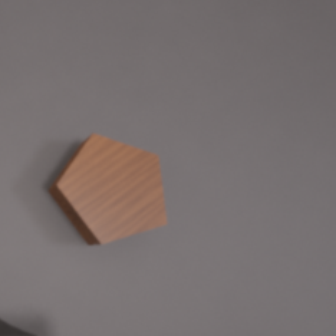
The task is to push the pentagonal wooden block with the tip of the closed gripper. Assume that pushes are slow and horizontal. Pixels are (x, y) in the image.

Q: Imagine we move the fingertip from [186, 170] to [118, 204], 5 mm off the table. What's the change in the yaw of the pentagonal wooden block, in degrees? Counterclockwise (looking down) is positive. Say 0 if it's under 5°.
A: -22

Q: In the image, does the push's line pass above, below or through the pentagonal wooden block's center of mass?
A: Below it

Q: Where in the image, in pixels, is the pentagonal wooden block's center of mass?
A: [108, 190]

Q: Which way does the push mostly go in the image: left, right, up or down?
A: left
